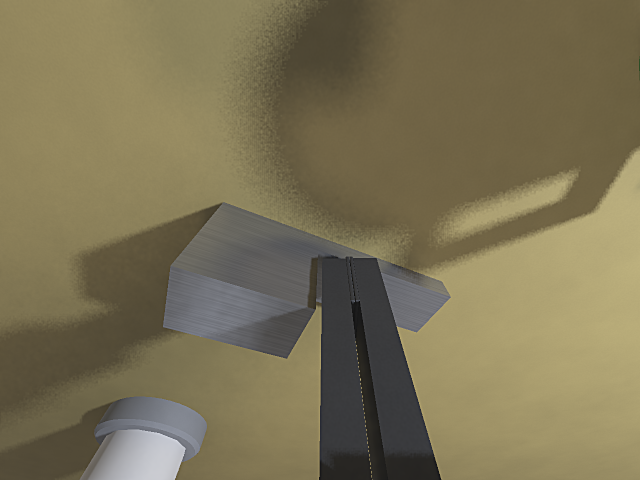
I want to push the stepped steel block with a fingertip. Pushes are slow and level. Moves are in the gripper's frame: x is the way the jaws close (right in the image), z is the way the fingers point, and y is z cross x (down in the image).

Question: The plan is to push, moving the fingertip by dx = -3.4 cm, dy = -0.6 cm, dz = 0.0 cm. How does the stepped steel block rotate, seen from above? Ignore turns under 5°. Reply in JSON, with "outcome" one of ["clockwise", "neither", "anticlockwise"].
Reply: {"outcome": "anticlockwise"}

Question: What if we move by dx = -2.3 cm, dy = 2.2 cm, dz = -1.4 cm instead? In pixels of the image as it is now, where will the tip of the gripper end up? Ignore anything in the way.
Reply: (298, 332)

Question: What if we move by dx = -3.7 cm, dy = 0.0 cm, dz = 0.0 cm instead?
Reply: (267, 276)

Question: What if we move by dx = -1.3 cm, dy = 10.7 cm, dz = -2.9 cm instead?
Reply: (322, 450)
